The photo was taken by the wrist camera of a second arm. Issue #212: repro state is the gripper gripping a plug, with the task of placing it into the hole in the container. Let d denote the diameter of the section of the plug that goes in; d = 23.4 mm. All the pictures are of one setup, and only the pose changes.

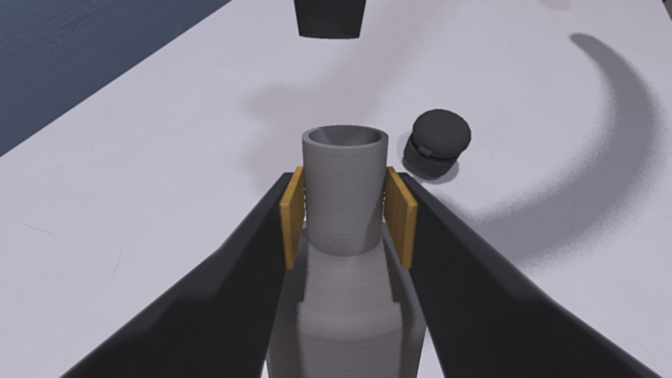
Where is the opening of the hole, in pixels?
(345, 135)
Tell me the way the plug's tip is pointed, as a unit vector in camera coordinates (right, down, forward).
[-0.03, 0.92, 0.39]

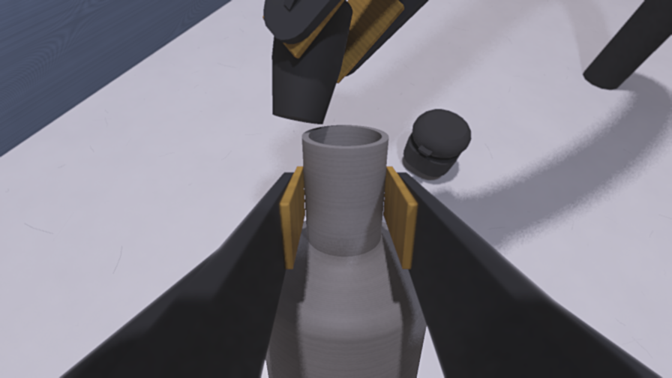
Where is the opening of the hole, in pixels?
(345, 135)
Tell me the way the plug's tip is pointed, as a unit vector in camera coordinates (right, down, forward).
[-0.17, 0.98, 0.13]

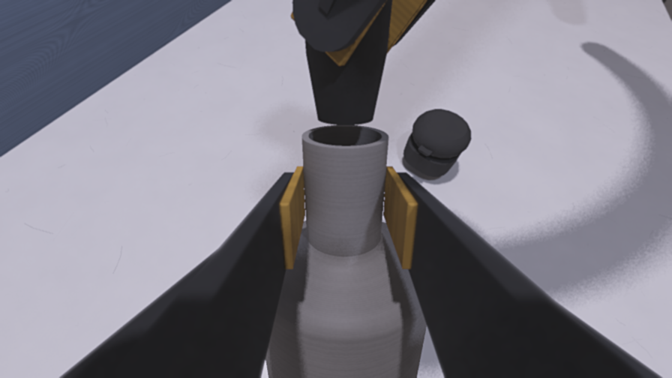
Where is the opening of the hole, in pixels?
(345, 135)
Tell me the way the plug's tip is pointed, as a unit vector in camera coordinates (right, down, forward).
[0.00, 0.90, 0.43]

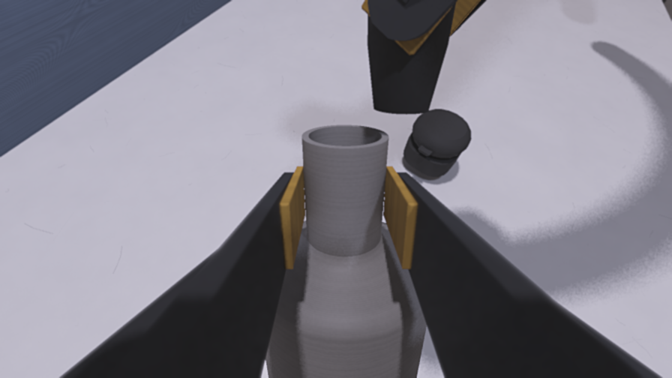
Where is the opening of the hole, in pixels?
(345, 135)
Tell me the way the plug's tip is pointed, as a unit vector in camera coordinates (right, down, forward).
[0.00, 0.90, 0.43]

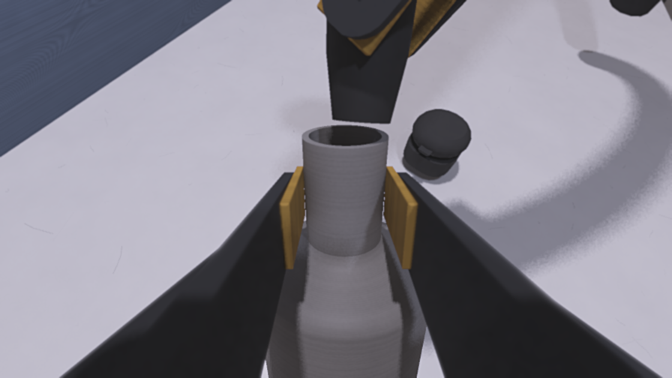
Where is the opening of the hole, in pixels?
(345, 135)
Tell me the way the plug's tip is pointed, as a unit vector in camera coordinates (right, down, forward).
[-0.06, 0.96, 0.27]
